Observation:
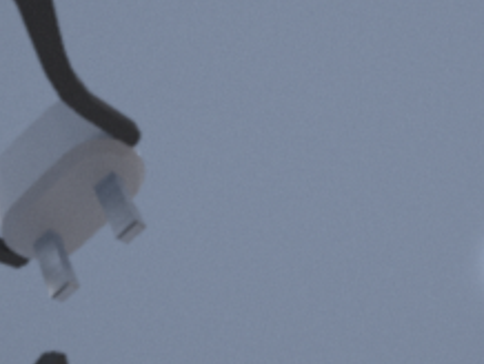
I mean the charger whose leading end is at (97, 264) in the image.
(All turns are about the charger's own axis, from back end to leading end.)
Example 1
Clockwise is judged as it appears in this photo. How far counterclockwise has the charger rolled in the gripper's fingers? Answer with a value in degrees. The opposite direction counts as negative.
-6
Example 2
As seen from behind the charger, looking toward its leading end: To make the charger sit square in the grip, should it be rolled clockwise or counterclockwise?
Clockwise
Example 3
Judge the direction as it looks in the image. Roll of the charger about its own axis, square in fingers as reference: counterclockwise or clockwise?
Clockwise
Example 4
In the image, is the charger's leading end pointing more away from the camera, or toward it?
Toward
